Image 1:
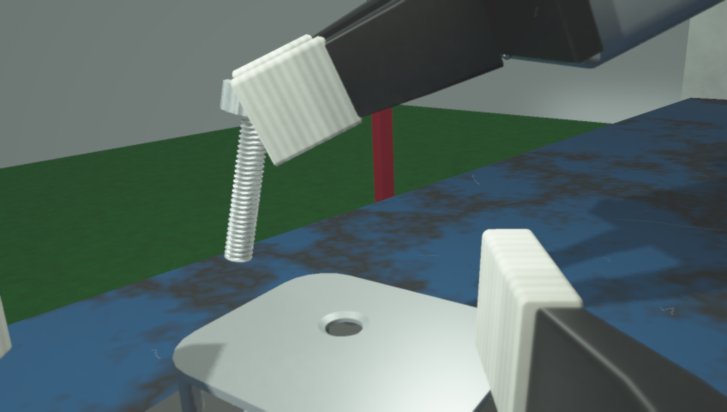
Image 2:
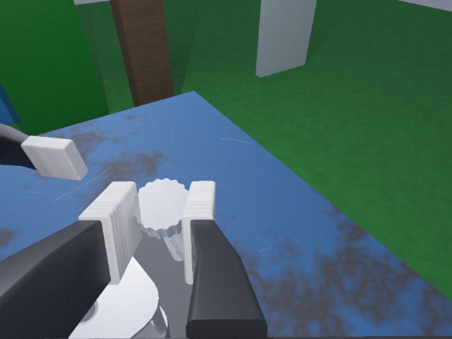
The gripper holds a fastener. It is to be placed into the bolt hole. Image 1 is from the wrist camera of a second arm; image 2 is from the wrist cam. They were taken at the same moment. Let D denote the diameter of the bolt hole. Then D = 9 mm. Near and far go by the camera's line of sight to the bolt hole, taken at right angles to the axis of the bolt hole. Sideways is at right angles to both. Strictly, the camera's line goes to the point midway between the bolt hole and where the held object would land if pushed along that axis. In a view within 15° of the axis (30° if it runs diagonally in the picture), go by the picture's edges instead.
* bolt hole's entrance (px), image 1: (343, 323)
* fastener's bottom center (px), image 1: (237, 257)
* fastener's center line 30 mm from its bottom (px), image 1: (251, 155)
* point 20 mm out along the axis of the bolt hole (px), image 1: (338, 243)
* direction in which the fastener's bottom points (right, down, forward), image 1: [-0.18, 0.95, 0.26]
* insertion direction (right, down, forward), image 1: [0.04, 0.95, 0.30]
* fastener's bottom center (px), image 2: (180, 253)
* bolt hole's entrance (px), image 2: (83, 310)
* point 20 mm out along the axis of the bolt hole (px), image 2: (65, 287)
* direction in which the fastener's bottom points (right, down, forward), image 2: [0.00, 0.58, 0.82]
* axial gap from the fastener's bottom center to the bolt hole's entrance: 4.4 mm
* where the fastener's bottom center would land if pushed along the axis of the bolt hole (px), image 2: (181, 258)
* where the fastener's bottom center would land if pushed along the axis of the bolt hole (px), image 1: (239, 272)

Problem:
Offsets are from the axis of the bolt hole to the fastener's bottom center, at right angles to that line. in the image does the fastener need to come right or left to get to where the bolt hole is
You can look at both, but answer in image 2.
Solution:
left

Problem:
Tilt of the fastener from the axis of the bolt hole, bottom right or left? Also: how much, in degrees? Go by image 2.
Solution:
right, 7°

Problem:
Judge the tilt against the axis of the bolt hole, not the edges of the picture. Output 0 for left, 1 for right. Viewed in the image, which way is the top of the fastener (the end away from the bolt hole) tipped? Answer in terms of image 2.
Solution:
0

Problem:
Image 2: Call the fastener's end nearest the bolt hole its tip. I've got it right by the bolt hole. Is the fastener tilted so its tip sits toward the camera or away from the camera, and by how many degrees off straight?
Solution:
Tip away from the camera, 11°

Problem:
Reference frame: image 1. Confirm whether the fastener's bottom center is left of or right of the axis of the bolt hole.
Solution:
left

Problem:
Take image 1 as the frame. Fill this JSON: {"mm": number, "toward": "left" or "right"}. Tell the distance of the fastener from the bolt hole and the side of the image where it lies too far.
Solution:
{"mm": 25.2, "toward": "left"}
